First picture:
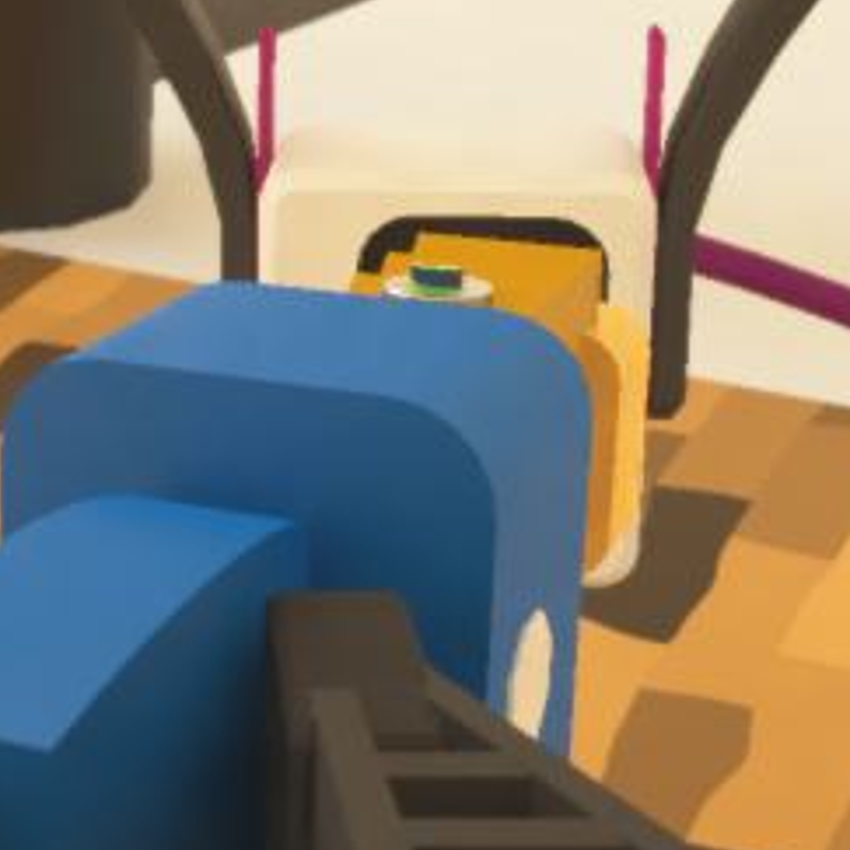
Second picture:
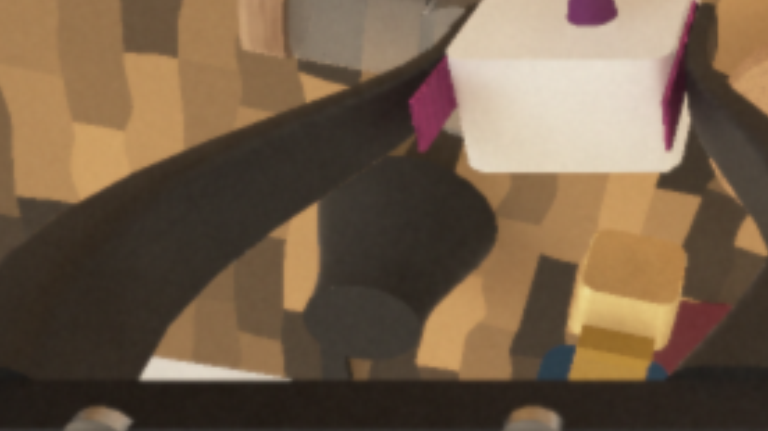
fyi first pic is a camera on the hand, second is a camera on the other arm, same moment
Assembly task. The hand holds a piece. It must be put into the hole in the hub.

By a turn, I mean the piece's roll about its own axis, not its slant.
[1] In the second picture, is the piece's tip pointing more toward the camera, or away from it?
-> toward
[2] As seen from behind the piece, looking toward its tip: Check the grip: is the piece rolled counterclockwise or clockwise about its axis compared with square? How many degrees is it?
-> 0.9° clockwise
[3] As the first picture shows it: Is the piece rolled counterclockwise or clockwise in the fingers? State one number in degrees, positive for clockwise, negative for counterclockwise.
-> 0.9
